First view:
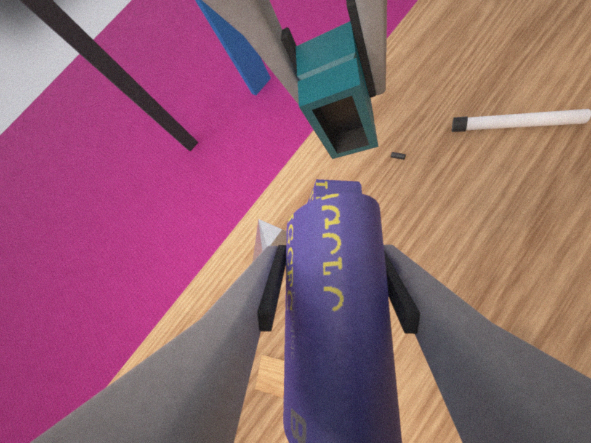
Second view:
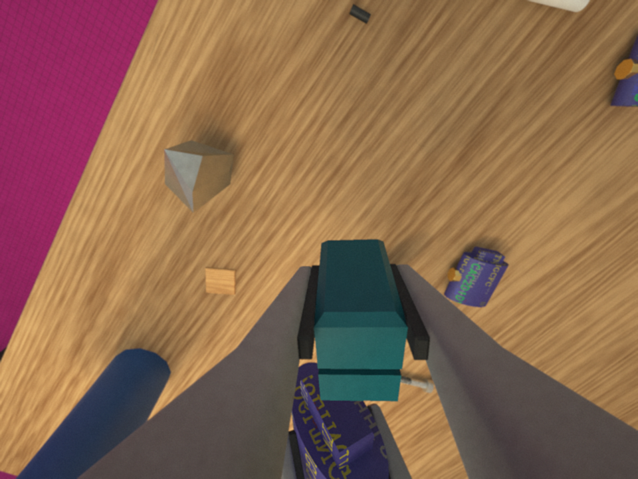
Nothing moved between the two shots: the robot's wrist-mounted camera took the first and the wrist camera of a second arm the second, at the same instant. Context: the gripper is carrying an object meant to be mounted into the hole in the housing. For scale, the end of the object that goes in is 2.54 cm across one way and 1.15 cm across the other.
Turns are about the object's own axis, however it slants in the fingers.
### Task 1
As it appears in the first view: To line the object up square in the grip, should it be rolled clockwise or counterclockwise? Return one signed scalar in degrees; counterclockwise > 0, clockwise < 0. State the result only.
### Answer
10
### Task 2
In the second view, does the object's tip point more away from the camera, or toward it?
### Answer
Toward
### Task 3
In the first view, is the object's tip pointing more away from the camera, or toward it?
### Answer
Away
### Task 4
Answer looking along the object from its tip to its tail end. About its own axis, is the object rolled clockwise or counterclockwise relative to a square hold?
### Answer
Counterclockwise
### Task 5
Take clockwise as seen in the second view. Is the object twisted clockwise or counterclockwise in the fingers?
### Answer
Counterclockwise
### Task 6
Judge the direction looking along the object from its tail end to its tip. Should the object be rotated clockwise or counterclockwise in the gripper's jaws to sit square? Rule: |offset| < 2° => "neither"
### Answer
Counterclockwise
